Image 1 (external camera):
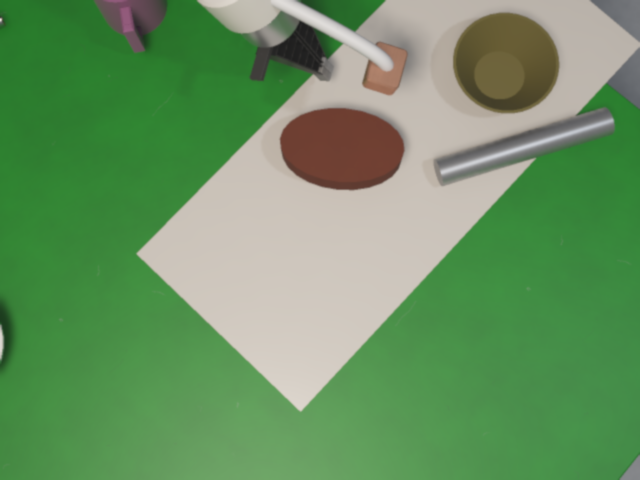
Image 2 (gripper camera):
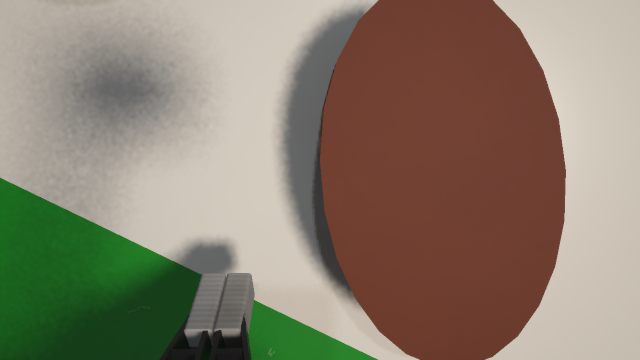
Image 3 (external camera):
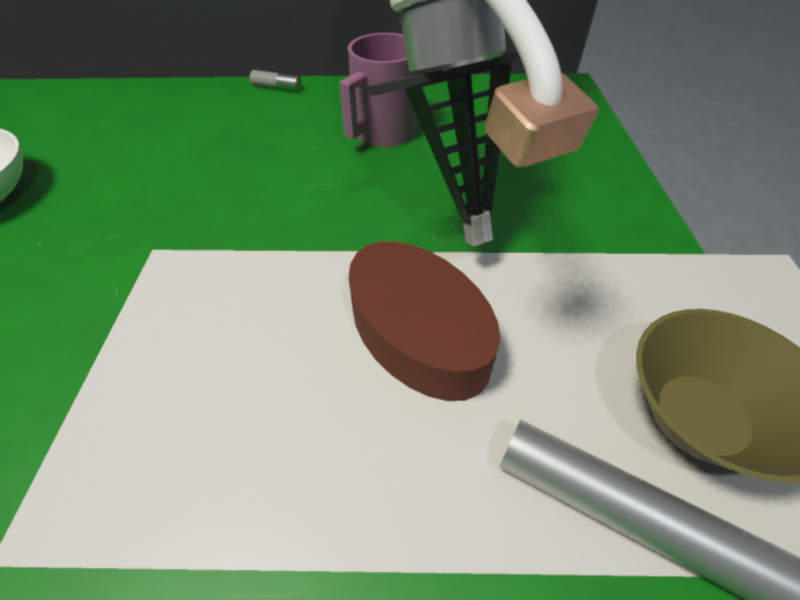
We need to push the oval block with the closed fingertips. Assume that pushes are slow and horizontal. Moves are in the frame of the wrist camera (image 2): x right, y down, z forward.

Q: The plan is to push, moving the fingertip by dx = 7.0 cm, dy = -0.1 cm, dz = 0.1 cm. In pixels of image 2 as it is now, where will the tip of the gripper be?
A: [414, 282]

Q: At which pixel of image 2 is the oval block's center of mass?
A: [427, 180]

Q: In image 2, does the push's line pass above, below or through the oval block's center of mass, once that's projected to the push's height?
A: Below it

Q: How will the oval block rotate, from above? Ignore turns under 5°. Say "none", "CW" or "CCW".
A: CCW

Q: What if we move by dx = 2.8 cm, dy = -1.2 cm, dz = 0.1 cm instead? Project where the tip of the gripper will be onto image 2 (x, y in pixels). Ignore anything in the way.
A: [302, 251]

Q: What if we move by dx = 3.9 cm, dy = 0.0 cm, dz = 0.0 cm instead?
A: [333, 284]

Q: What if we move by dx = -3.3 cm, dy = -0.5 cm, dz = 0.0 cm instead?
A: [142, 270]
